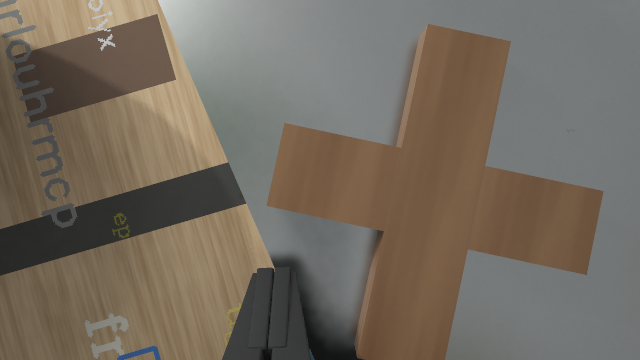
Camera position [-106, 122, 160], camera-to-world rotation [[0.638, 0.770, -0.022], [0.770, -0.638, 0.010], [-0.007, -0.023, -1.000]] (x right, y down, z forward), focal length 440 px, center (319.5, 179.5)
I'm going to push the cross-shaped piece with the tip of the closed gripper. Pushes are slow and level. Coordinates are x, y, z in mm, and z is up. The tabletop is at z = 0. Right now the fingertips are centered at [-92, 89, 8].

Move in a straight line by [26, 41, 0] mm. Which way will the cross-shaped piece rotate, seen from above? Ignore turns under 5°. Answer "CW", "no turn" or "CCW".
CCW

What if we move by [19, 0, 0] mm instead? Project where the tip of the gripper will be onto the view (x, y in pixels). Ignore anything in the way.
[310, 324]
